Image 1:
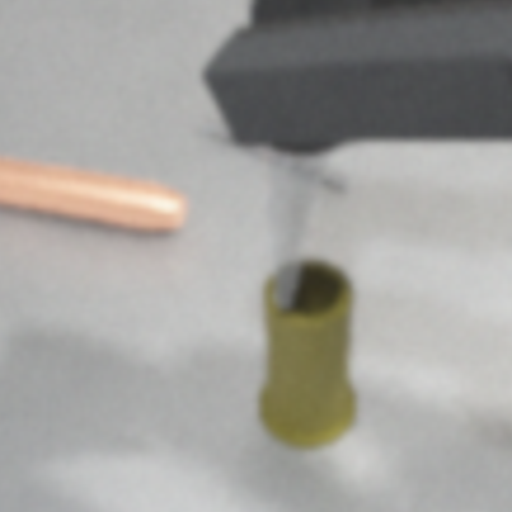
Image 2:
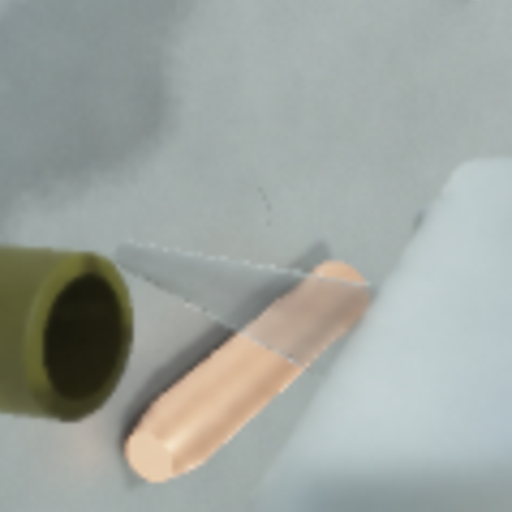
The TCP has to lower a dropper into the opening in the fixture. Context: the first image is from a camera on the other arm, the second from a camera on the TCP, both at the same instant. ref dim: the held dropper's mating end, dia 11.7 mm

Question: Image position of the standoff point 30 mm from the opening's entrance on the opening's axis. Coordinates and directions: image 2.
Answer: [354, 366]

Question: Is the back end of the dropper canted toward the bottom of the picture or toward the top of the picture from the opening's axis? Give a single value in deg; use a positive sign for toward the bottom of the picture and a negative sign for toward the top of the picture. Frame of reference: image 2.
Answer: 12.7

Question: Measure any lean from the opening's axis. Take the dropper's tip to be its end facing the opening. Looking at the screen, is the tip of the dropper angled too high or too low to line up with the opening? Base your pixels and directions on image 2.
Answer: Too high

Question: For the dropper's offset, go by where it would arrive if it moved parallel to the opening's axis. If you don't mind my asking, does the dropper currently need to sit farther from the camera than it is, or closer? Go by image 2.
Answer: farther

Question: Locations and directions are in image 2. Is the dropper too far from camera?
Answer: No

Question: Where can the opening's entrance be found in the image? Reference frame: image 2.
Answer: [84, 336]

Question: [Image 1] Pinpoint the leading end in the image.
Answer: [282, 304]

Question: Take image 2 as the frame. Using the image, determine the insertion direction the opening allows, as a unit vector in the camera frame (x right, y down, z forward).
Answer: [-0.89, -0.01, 0.45]

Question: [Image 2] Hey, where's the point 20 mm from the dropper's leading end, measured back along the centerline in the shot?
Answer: [301, 316]

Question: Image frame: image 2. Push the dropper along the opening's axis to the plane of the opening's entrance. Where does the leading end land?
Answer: [83, 249]

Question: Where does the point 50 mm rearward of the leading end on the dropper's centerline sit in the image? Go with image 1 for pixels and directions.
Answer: [307, 33]

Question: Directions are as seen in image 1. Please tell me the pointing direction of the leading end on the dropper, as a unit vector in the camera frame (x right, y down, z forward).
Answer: [-0.07, 0.70, 0.71]

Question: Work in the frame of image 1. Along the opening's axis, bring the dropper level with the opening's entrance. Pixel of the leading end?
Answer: [283, 321]

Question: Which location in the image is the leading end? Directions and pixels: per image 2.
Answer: [122, 252]

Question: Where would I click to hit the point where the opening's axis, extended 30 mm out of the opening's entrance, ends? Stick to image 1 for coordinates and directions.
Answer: [309, 165]

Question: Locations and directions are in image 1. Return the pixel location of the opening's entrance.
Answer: [308, 290]

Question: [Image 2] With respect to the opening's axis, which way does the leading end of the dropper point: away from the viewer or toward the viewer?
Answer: toward

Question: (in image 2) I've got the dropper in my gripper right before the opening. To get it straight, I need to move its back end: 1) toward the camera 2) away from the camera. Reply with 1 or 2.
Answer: 1

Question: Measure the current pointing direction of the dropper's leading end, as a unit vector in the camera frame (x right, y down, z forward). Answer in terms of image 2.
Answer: [-0.89, -0.24, 0.39]
